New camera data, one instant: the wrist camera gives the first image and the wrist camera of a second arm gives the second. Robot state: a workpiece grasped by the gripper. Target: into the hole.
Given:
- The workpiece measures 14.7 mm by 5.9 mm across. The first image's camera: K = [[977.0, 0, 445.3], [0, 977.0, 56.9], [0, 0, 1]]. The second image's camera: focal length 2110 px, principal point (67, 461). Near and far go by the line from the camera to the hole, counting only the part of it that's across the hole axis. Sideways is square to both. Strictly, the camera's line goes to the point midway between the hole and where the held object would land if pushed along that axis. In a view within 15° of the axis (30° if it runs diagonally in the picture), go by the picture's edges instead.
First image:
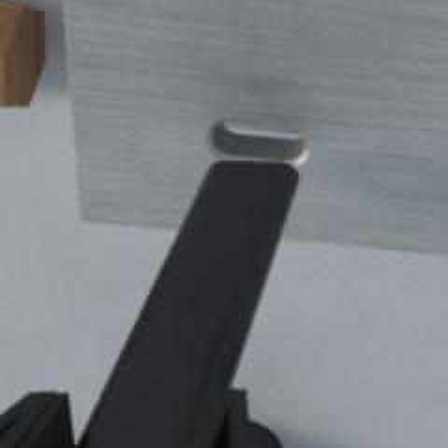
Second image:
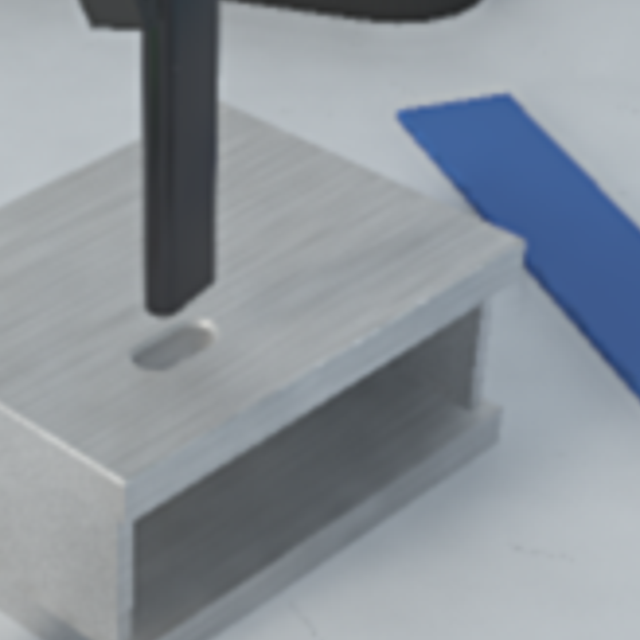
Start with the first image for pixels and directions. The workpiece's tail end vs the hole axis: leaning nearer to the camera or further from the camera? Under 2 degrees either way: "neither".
further
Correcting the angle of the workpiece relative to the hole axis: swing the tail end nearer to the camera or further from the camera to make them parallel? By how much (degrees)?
nearer, 2 degrees
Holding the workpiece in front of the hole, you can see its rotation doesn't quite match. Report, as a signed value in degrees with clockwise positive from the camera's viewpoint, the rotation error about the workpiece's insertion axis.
-8 degrees
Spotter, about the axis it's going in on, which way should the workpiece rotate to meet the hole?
Clockwise
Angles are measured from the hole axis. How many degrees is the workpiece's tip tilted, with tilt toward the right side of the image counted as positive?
2°
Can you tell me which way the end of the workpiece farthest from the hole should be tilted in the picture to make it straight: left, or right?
Right
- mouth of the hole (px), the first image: (258, 143)
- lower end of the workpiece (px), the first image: (253, 176)
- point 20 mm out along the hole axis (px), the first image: (233, 216)
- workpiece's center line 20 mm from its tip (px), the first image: (219, 260)
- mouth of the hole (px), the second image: (174, 344)
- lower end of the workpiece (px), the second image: (179, 292)
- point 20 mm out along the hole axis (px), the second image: (176, 234)
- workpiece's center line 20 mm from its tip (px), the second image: (180, 183)
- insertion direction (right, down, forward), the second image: [0.02, 0.79, 0.61]
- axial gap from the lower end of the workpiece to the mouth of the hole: 9.3 mm
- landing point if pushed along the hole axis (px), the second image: (179, 342)
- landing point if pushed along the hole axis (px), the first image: (263, 144)
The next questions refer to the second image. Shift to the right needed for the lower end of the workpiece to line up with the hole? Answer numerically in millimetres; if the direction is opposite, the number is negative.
-0.7
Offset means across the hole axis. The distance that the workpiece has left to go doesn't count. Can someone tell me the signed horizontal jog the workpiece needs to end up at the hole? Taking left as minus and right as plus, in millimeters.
-0.7 mm
